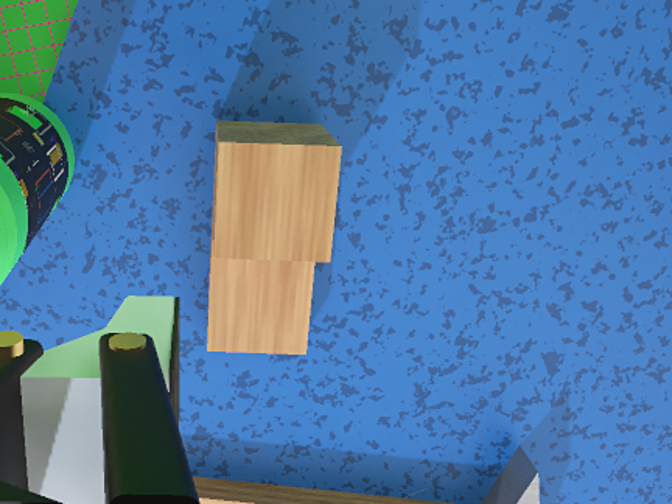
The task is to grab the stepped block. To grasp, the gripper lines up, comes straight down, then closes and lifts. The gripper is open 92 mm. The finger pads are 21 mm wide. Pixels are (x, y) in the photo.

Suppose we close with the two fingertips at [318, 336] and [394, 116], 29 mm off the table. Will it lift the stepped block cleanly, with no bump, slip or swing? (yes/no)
no
